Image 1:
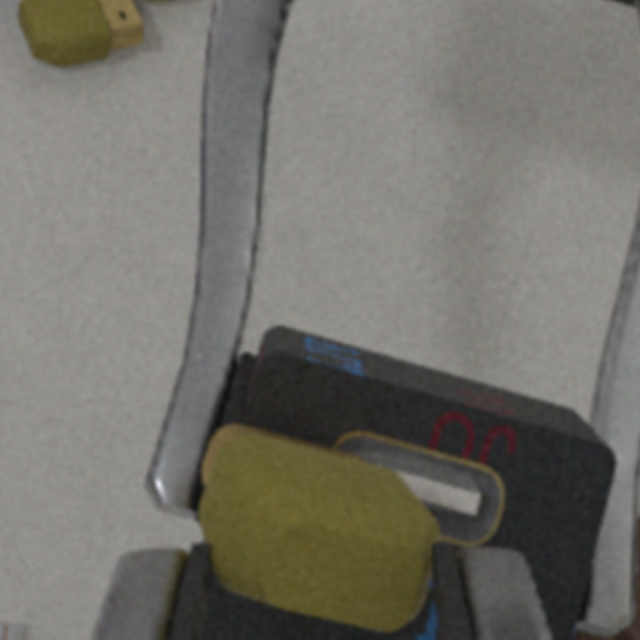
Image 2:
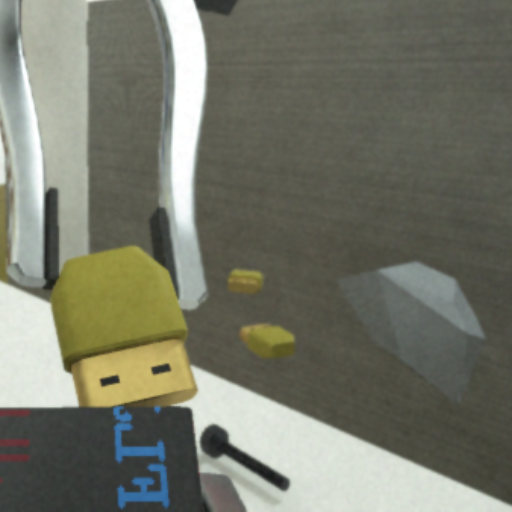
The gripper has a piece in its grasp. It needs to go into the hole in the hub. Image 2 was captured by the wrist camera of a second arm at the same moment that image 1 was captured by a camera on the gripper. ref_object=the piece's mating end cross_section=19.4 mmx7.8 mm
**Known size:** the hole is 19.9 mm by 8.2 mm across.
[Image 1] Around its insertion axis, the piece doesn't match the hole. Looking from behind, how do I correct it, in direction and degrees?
Counter-clockwise by 2°
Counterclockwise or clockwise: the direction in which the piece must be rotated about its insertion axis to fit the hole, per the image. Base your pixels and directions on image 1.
counterclockwise
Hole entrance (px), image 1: [414, 488]
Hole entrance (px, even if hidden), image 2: [50, 425]
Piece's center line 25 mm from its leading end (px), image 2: [103, 268]
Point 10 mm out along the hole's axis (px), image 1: [424, 518]
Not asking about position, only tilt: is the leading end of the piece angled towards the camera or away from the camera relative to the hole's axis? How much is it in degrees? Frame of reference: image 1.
Towards, 5°
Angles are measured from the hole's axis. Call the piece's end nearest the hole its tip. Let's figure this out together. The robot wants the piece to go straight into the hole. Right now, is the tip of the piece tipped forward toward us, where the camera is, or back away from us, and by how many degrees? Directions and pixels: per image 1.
Forward toward us, 5 degrees.
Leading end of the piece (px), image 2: [140, 407]
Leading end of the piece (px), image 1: [288, 473]
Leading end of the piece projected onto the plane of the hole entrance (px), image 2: [142, 426]
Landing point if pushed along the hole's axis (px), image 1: [288, 465]
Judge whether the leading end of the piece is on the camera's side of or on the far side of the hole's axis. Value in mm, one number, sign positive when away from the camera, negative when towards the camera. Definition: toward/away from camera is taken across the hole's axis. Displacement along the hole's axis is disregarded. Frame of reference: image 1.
-5.3
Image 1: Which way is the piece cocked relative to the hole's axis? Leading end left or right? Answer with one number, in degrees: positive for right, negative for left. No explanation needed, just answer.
-10
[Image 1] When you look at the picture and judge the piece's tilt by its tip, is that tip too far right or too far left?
The tip is too far left.
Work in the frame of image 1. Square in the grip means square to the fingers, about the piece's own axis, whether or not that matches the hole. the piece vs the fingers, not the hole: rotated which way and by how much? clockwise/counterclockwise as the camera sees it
clockwise, 18°
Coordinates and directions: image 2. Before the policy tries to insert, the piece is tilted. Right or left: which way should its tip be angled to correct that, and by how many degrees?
Left, 12 degrees
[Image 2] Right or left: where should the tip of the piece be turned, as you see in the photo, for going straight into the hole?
left
